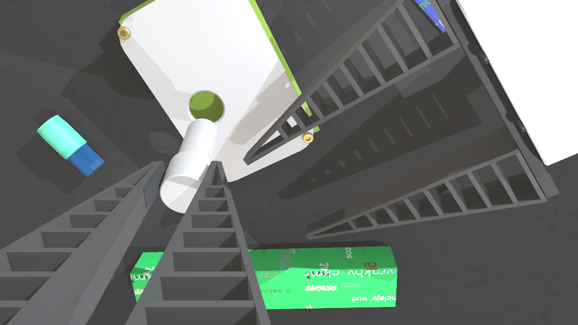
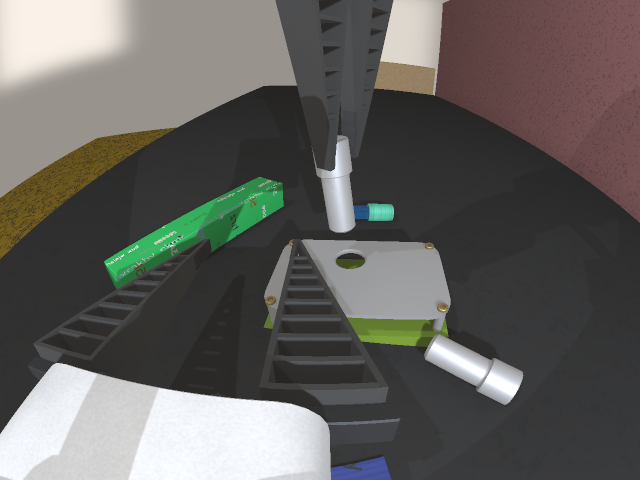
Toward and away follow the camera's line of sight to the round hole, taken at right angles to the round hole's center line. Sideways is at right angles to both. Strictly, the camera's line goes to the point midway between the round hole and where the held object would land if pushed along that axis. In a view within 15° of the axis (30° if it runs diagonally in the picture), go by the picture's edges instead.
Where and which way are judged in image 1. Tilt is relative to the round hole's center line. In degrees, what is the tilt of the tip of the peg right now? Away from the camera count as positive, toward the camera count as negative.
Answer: -5°
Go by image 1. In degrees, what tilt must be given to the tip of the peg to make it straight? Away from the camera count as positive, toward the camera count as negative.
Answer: +5°
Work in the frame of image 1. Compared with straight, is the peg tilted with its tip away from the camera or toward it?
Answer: It's tilted with its tip toward the camera.
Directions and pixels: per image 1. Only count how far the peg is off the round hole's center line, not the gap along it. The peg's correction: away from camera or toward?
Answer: Toward the camera.
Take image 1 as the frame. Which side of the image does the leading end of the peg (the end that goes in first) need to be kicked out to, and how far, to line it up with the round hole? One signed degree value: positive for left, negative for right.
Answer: -3°
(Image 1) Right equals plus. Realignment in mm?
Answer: -3 mm
